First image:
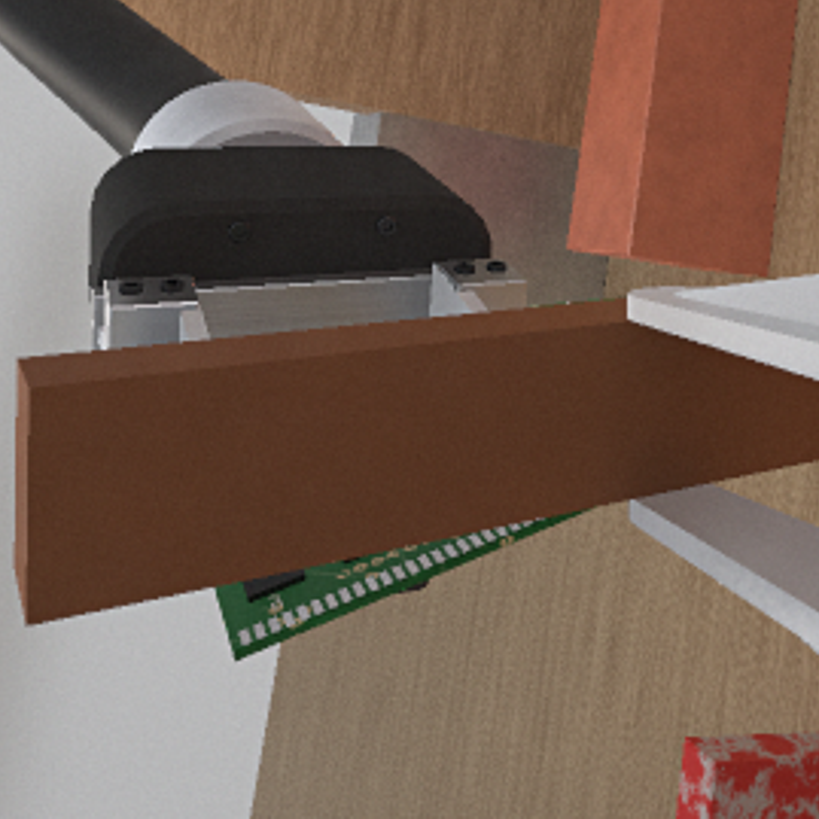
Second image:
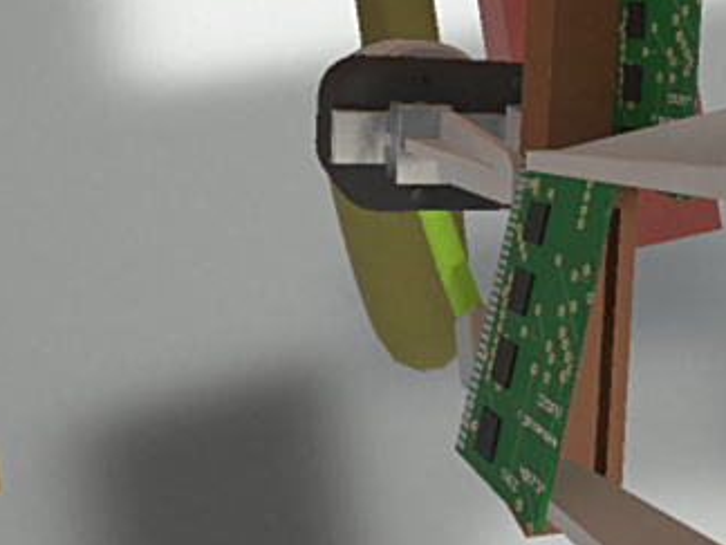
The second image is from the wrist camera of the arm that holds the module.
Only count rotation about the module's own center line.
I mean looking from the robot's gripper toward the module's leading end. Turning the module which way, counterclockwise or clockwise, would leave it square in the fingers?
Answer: counterclockwise
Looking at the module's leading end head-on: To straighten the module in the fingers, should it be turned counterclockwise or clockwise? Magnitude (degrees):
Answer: clockwise, 14°
